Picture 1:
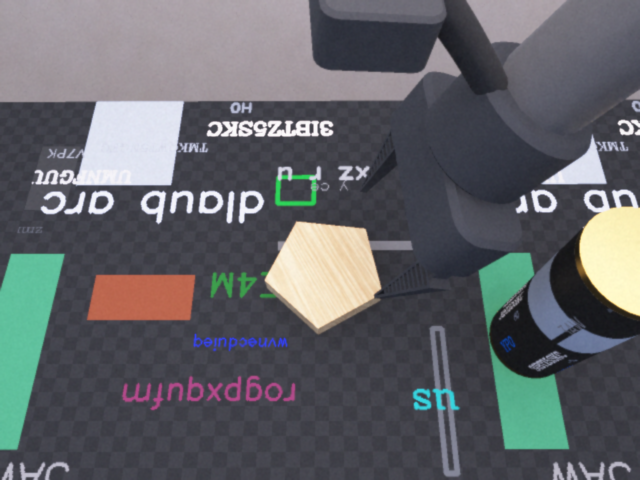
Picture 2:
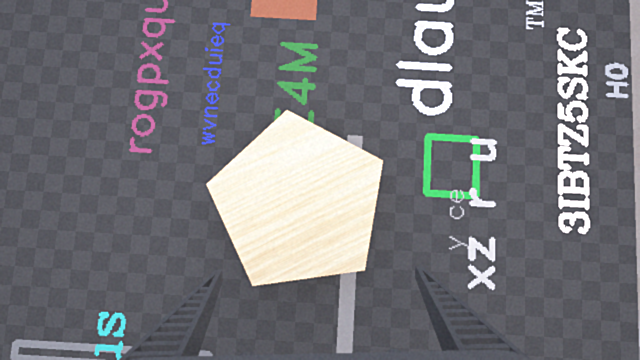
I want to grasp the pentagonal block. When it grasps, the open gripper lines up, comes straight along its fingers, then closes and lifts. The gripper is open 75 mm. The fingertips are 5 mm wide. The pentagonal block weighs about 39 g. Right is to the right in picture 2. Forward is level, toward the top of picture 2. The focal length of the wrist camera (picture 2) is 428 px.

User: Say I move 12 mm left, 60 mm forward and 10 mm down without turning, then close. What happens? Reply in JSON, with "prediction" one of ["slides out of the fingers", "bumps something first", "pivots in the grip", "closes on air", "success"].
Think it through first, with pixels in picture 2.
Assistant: Open fingertips: (203, 130) and (377, 127)
Their height above the table: 27 mm
Way in: clear.
Between the pads: nothing. They close 12 mm short of it.
Answer: {"prediction": "closes on air"}

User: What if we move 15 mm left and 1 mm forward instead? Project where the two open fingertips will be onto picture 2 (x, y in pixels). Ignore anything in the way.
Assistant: (184, 272) and (376, 268)
